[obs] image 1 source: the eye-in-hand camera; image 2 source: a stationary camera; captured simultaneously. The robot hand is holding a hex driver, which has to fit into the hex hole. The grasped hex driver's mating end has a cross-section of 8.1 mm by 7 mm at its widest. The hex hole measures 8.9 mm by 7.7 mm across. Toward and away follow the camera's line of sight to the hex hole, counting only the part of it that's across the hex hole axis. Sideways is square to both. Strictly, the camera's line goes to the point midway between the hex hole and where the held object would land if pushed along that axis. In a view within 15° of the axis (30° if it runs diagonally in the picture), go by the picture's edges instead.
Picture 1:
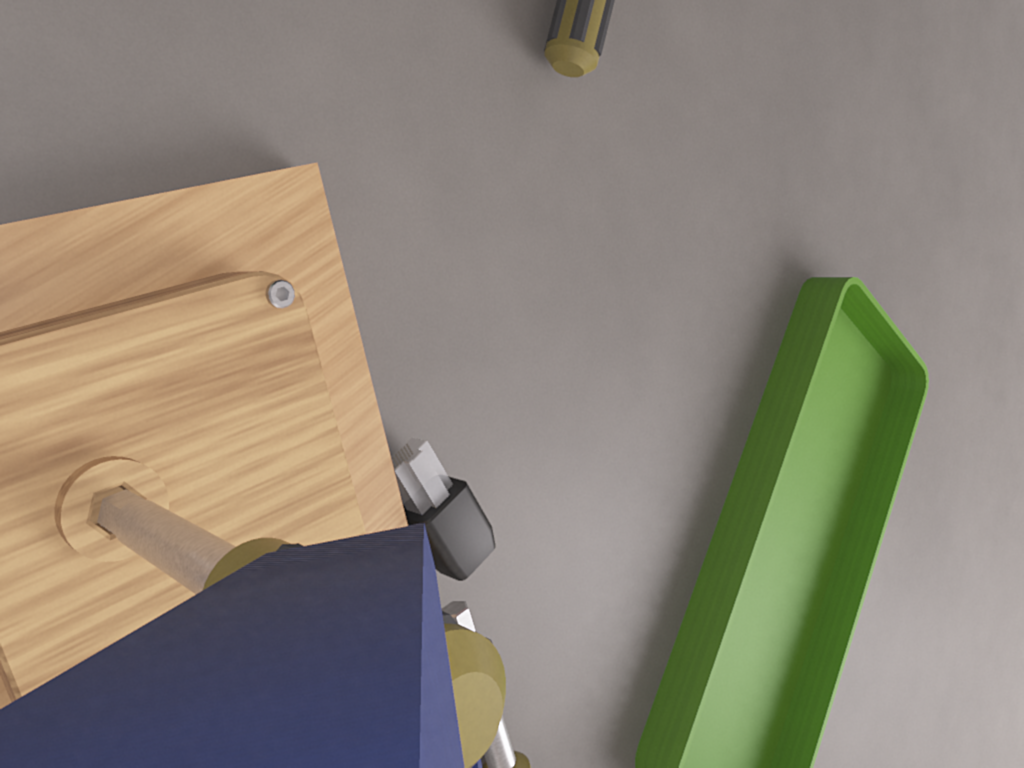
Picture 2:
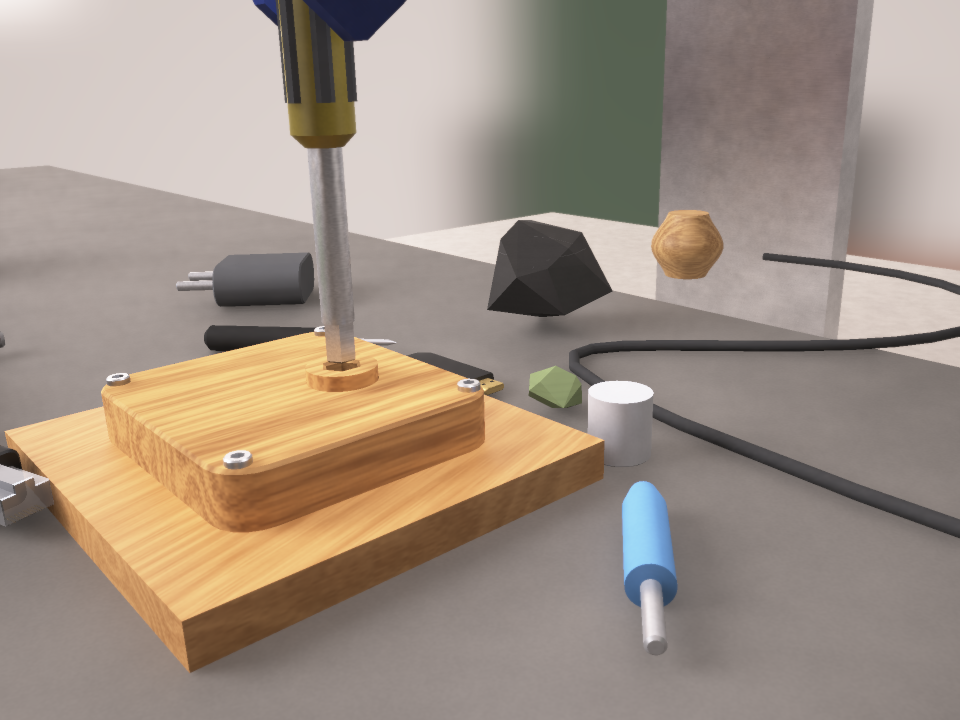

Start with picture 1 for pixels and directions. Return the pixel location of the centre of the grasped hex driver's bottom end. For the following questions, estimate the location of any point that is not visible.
[119, 511]
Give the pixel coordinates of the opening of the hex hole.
[117, 510]
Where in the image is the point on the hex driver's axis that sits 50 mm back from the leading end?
[241, 586]
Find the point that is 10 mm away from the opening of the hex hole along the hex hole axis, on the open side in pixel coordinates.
[136, 522]
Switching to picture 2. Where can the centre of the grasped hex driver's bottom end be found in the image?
[341, 359]
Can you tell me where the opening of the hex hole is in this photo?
[341, 364]
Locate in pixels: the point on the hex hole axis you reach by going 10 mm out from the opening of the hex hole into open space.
[338, 326]
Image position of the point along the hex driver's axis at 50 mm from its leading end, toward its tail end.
[325, 155]
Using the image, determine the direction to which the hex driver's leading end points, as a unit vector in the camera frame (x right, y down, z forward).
[0.02, 0.95, 0.31]
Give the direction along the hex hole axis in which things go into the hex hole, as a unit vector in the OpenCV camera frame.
[0.02, 0.95, 0.31]
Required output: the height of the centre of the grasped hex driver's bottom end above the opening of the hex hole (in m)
0.0015 m
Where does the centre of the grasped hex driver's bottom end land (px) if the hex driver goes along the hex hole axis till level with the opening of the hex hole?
[341, 364]
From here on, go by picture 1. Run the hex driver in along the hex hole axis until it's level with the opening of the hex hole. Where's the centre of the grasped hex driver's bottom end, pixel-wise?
[117, 509]
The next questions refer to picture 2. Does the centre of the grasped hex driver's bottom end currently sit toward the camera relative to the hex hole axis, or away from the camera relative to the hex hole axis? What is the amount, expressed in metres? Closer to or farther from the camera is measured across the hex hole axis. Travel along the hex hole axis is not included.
toward, 0.0001 m
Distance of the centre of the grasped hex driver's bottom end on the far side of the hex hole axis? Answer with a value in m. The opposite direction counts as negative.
-0.0001
